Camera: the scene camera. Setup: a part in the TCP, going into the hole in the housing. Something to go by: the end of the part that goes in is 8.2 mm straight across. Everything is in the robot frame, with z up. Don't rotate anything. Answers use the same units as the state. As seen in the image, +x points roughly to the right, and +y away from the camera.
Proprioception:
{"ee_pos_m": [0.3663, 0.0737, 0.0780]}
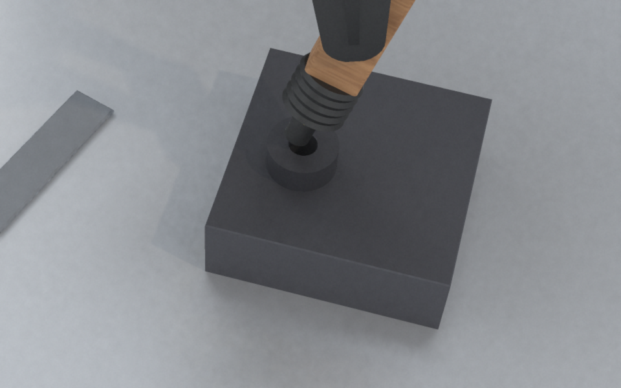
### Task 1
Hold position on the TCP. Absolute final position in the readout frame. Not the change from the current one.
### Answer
[0.3663, 0.0737, 0.0780]
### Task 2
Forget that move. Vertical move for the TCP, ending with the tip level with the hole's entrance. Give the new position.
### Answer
[0.3663, 0.0737, 0.0747]
